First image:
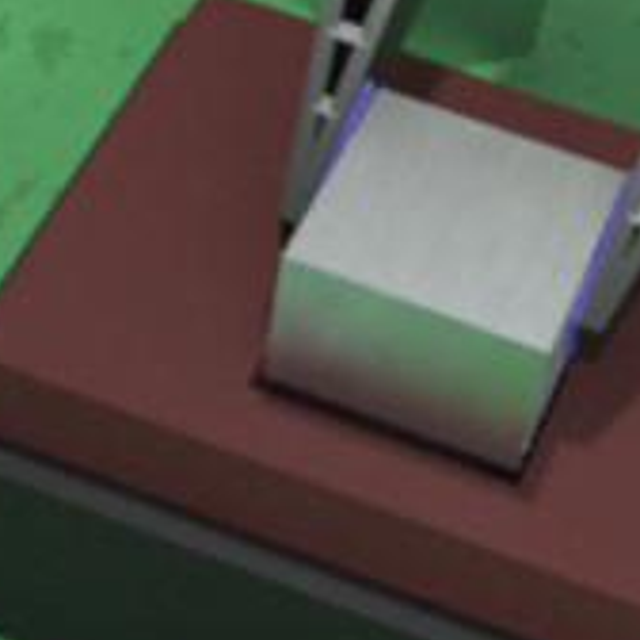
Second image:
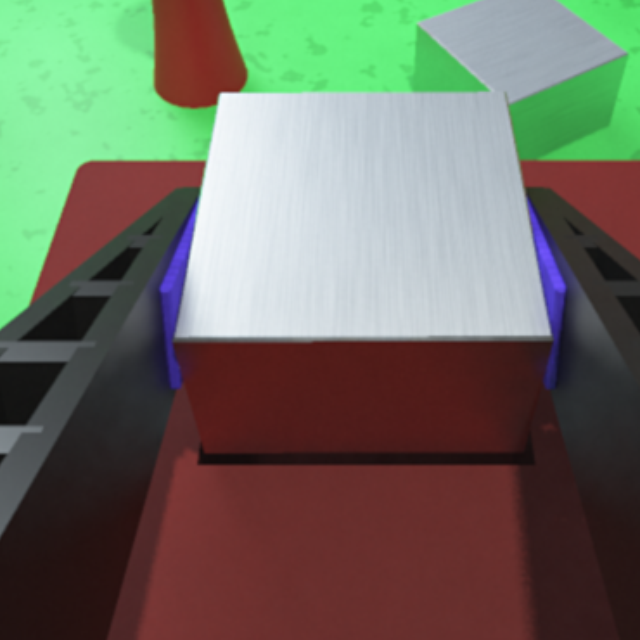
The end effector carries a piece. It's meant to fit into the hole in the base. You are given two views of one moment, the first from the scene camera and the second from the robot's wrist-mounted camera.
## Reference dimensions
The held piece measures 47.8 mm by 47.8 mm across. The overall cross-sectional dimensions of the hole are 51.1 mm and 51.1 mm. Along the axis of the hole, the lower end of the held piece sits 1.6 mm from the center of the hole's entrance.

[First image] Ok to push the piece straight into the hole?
Yes. It's lined up and straight, so slide it straight in.
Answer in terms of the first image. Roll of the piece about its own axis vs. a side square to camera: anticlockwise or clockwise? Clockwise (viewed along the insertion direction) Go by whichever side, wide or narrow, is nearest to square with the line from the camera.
clockwise
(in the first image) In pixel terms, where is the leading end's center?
(431, 334)
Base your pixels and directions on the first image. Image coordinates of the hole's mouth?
(427, 341)
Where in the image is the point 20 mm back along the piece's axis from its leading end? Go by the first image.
(450, 256)
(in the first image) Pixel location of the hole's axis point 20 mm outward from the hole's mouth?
(445, 264)
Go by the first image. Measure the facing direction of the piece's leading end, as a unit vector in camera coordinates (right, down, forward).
[-0.09, 0.68, 0.72]
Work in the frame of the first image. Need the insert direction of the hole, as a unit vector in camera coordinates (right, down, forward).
[-0.09, 0.69, 0.72]
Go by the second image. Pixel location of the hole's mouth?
(365, 321)
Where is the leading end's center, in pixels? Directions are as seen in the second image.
(364, 319)
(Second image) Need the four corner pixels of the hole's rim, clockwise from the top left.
(234, 210), (496, 210), (535, 465), (196, 465)
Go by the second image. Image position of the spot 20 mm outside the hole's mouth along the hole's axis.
(366, 247)
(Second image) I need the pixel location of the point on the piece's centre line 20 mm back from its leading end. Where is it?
(363, 244)
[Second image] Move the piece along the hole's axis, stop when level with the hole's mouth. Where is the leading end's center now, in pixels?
(364, 324)
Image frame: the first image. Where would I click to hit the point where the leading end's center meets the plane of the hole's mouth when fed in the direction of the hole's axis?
(430, 340)
